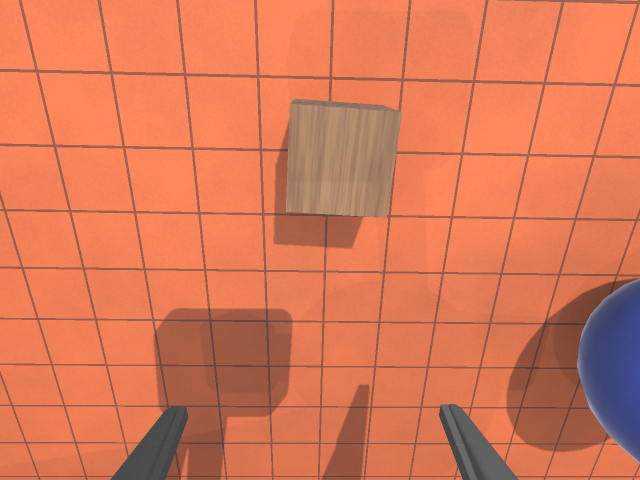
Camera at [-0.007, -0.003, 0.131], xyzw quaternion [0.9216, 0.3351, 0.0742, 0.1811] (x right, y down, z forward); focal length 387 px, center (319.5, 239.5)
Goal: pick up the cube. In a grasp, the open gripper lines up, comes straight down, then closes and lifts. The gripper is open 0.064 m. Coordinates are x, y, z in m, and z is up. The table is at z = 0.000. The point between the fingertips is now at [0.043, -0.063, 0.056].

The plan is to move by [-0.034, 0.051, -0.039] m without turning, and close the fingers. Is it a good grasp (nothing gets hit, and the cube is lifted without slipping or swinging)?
Yes.

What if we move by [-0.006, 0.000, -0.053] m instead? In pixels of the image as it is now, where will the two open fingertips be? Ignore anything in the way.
[215, 291] and [385, 290]

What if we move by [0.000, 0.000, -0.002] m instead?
[190, 404] and [436, 401]

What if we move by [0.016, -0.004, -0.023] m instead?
[246, 384] and [443, 383]

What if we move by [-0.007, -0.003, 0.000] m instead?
[157, 403] and [411, 401]

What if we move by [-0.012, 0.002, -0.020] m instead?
[176, 332] and [395, 331]

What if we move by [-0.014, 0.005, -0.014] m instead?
[168, 335] and [401, 334]

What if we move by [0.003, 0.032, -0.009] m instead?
[278, 316] and [529, 314]
